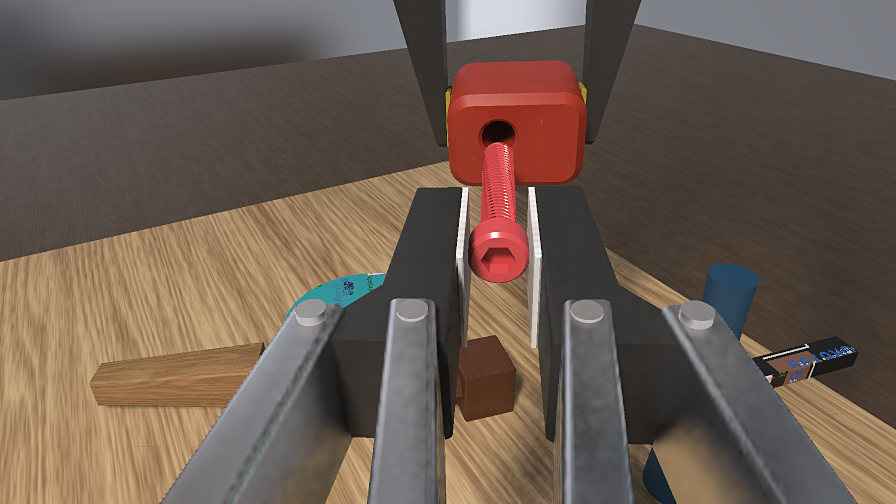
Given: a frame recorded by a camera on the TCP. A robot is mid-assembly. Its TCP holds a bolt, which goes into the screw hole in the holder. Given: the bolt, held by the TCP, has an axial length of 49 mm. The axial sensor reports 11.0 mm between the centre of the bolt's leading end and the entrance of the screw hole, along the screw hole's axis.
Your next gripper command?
It's lined up and straight, so slide it straight in.
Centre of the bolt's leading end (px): x=498, y=155
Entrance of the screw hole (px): x=498, y=138
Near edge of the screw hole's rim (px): x=498, y=122
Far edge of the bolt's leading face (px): x=498, y=168
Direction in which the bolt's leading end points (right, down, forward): [0.07, -0.56, 0.82]
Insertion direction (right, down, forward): [0.07, -0.56, 0.82]
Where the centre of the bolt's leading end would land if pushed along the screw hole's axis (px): x=498, y=138
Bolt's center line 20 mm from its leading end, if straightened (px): x=498, y=190
